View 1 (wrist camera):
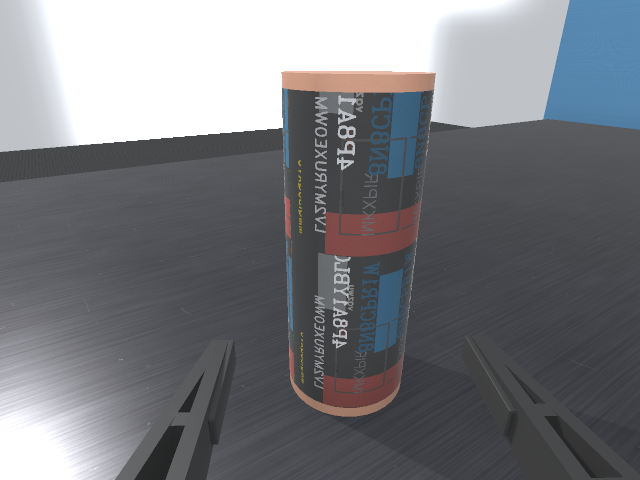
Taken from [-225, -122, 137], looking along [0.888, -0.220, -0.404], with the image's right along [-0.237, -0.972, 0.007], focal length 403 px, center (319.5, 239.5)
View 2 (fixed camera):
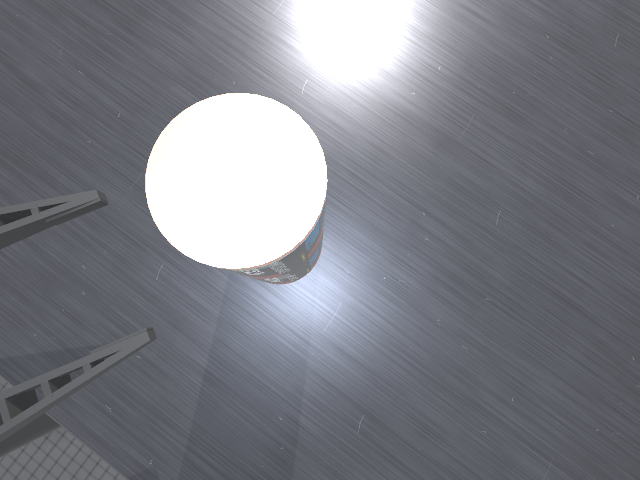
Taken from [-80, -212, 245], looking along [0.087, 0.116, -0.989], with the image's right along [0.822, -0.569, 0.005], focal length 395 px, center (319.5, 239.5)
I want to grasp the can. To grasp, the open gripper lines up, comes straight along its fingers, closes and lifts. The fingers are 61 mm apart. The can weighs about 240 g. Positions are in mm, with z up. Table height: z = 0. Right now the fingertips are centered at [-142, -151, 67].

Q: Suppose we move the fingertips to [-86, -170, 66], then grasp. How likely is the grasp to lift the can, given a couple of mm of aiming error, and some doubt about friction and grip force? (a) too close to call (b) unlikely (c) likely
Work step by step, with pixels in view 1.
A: Open fingertips: [278, 255] and [429, 254]
Their height above the table: 66 mm
Way in: clear.
The fingers overlap it by 21 mm from their tips.
Width at the pads: 50 mm
Once gripped, the pads press on it about 10° from head-on.
Weight: about 240 g
Center of mass: [350, 246]
The pads can hold that.
Answer: c
